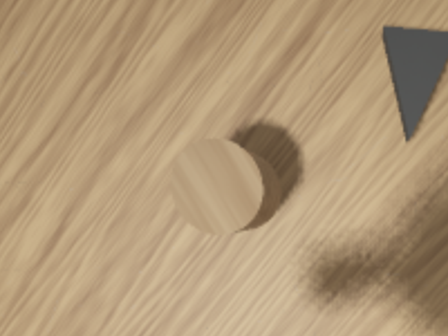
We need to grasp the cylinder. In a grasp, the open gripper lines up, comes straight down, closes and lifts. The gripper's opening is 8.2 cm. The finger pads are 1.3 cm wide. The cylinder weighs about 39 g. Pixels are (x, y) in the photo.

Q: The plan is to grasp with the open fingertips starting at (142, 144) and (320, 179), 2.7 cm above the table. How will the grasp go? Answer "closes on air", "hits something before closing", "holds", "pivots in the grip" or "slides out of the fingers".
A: holds
